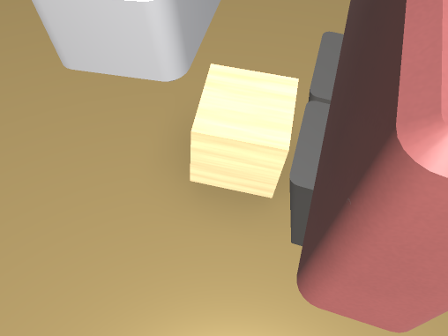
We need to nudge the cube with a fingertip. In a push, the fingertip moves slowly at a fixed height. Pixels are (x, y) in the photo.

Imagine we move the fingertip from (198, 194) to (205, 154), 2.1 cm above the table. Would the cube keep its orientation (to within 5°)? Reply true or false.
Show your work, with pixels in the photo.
In the photo, it goes mostly up.
The center of mass is at (241, 131). Projected to the push's height, it's at (240, 139).
The push's line passes left of the center of mass.
Pushing up, left of the center of mass, turns it clockwise.
Answer: false
